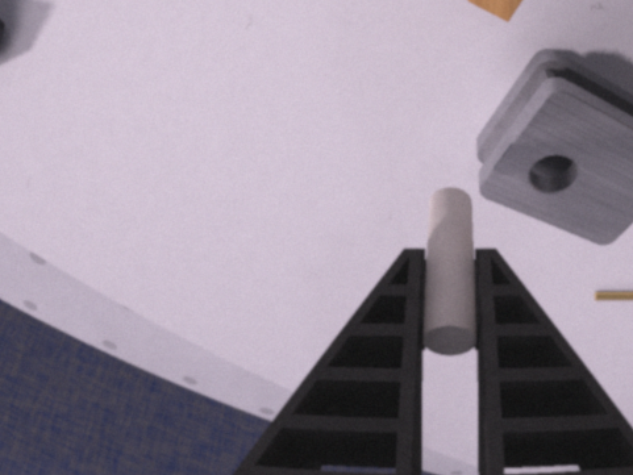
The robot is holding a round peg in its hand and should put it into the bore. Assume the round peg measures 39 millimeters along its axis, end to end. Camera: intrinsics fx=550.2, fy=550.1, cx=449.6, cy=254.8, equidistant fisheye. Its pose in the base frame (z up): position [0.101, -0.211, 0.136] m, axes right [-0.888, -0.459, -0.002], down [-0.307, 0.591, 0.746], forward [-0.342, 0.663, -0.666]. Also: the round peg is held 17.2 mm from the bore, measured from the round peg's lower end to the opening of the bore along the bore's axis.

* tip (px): (450, 203)

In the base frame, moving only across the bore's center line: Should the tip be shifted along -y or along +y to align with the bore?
-y
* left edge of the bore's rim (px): (529, 177)

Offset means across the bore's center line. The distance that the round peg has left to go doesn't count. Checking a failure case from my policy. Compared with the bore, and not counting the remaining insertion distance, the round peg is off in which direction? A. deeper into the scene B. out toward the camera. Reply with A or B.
B

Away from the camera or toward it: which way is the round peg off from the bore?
toward
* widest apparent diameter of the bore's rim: 48 px
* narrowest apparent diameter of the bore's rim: 37 px

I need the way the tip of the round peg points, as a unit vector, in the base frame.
[-0.01, 0.02, -1.00]
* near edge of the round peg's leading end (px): (447, 187)
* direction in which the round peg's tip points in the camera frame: [0.00, -0.73, 0.68]

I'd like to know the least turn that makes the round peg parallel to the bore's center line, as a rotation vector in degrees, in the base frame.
[-1, -1, 0]
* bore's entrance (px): (554, 175)

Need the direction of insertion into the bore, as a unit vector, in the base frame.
[0.00, 0.00, -1.00]
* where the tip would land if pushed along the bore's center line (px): (450, 158)

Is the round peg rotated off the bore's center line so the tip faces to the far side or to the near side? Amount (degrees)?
far side, 1.5°
